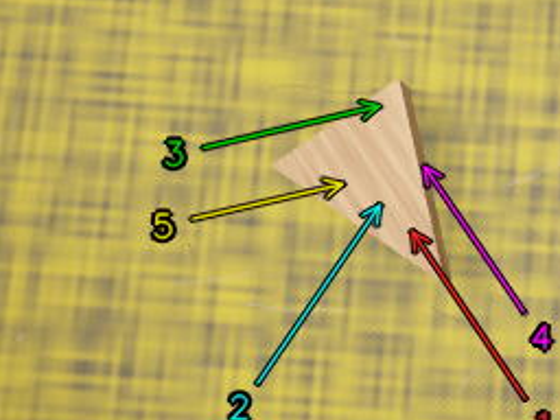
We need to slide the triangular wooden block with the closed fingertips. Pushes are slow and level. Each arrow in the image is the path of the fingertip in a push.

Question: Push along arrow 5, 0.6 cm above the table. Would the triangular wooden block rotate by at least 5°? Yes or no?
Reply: Yes
